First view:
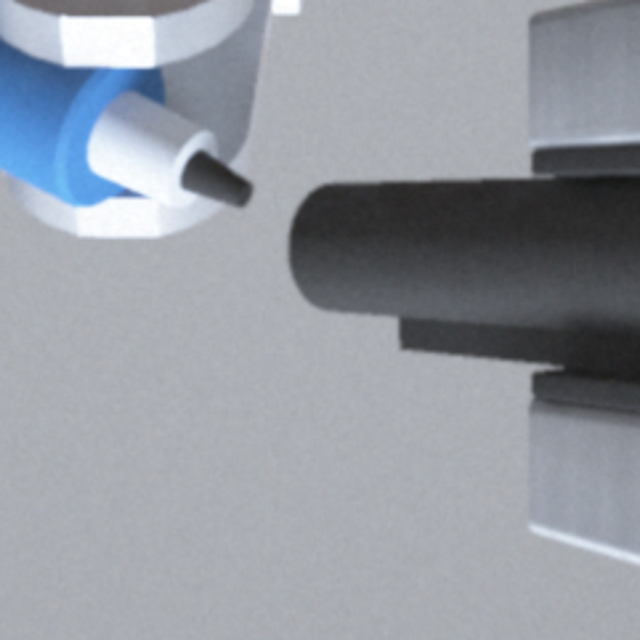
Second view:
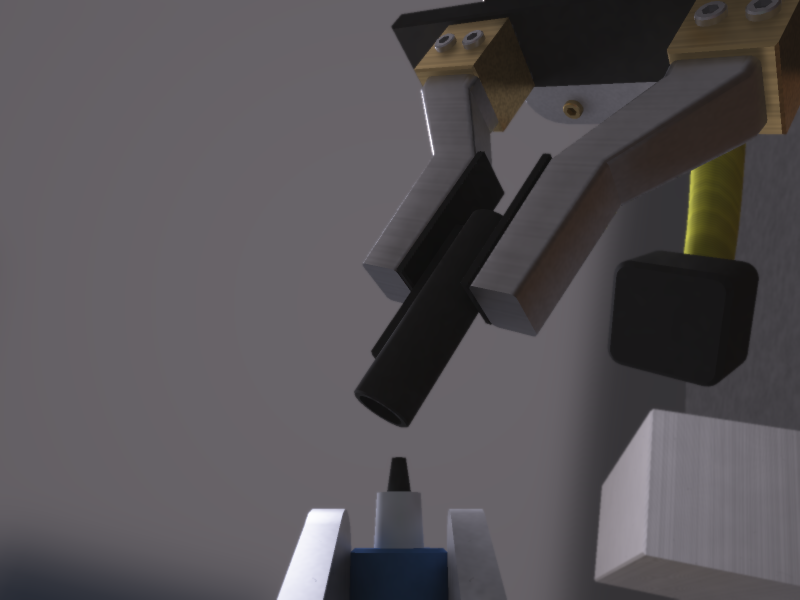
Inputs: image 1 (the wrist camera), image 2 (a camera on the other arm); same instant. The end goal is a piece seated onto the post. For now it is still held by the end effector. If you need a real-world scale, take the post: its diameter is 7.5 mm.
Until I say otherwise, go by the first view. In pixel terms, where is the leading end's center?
(331, 247)

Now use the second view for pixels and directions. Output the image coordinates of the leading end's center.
(380, 410)

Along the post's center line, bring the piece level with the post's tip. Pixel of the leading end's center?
(379, 456)

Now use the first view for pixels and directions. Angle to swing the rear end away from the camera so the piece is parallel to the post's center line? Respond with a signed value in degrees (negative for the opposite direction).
27

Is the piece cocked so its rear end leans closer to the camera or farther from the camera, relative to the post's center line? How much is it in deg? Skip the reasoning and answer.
27 degrees closer

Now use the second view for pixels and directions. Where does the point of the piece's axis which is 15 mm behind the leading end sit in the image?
(428, 335)

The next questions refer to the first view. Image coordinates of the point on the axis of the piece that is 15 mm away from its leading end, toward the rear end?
(483, 251)

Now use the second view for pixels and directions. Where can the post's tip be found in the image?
(398, 458)

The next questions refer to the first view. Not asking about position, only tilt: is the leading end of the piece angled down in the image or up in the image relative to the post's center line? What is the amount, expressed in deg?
17 degrees down

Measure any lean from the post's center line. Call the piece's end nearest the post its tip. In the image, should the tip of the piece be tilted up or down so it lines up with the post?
up

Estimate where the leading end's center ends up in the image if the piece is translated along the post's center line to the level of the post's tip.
(257, 210)

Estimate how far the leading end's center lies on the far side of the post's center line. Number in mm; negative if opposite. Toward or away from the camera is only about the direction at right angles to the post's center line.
3

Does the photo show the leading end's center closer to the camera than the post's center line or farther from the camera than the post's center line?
farther

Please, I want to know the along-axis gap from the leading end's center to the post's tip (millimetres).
7

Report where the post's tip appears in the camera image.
(246, 195)

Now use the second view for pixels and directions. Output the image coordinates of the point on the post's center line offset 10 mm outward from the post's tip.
(398, 395)

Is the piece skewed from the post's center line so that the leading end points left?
yes

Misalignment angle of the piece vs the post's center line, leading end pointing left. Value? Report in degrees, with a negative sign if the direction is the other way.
32
